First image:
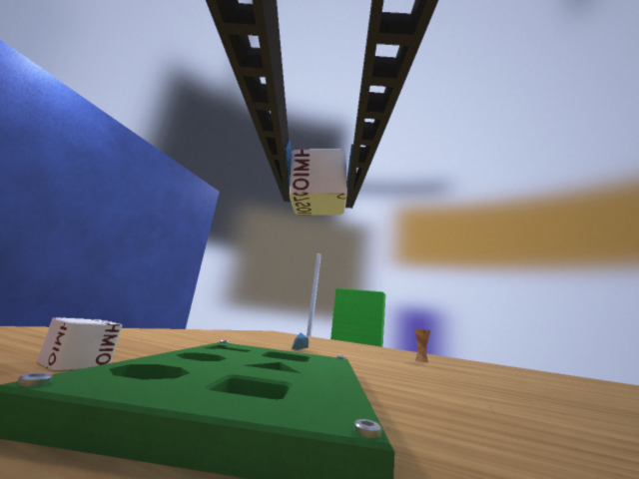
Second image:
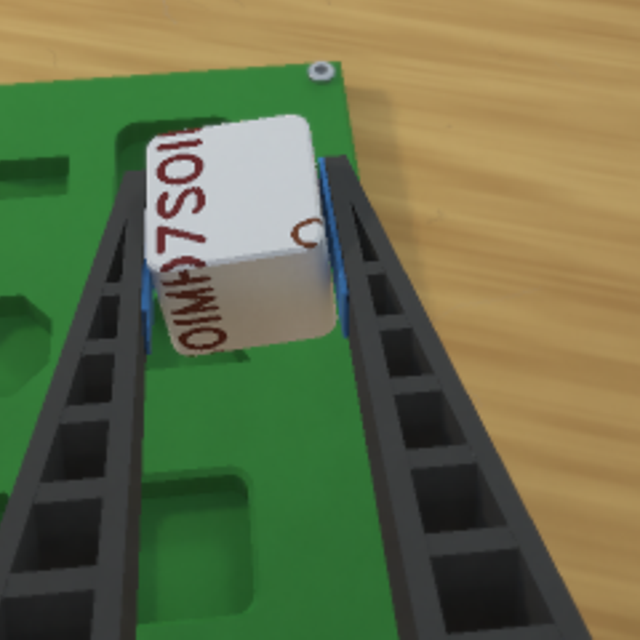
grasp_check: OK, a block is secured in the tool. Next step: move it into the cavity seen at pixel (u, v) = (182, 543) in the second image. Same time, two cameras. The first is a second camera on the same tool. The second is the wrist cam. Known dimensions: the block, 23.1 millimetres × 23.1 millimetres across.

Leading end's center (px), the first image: (318, 205)
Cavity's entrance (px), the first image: (252, 385)
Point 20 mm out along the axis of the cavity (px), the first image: (262, 326)
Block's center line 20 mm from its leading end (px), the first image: (319, 164)
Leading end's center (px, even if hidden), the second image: (251, 276)
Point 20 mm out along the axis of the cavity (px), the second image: (175, 487)
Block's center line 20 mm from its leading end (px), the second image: (230, 189)
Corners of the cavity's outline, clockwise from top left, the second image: (116, 482), (247, 470), (255, 609), (112, 624)
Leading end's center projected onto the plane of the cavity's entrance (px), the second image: (262, 514)
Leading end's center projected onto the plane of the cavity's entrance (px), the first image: (294, 388)
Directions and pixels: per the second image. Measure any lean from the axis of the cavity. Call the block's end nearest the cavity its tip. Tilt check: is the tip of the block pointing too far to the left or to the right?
right
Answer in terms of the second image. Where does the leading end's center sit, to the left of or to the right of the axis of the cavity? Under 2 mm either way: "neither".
Right
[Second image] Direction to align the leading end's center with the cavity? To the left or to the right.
Left
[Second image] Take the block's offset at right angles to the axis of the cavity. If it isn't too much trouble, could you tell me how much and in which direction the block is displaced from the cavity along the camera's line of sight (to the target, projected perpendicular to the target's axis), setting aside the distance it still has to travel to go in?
3 mm away from the camera
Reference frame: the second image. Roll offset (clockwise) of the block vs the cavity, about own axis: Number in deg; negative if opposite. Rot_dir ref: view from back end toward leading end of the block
0
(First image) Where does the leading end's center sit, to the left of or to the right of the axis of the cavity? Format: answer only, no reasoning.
Right
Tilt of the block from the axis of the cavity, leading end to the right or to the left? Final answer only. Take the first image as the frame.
Right
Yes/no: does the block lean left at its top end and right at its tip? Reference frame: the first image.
yes
